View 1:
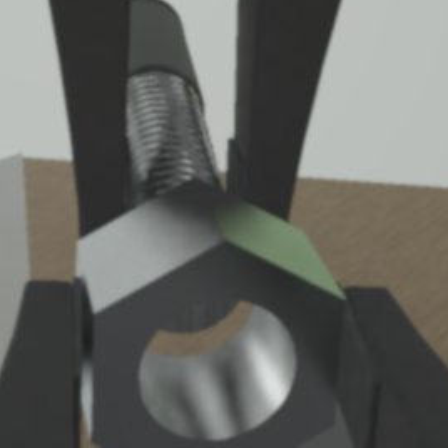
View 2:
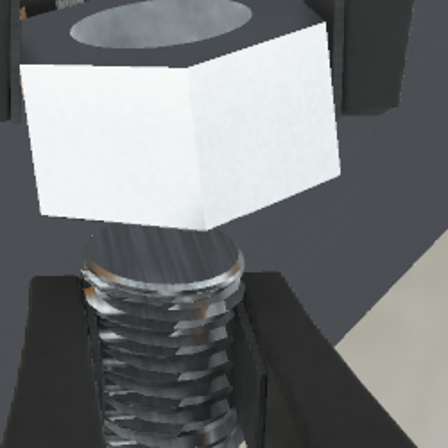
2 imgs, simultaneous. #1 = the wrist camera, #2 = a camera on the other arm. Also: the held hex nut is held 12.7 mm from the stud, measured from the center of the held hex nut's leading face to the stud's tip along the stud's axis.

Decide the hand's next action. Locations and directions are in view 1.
Tilt the held hex nut's tail end 7° left and 2° to the near side, pivoting on its leading end. Move the held hex nut 6 mm to the far side. Then guide it straight on.
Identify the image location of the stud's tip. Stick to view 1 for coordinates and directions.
(183, 280)
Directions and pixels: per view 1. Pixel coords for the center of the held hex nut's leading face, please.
(188, 294)
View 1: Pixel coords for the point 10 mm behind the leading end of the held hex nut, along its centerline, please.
(204, 337)
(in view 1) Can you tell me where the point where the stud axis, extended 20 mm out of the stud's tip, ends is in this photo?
(198, 361)
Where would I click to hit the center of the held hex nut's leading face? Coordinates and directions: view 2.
(177, 165)
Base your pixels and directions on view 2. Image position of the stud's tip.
(162, 248)
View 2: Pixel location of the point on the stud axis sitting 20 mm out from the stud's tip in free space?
(163, 89)
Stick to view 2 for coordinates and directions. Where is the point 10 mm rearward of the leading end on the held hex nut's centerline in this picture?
(167, 81)
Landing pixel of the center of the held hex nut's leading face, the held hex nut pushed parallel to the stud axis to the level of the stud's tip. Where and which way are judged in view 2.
(176, 269)
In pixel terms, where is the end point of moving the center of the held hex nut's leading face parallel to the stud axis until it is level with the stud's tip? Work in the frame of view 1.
(179, 247)
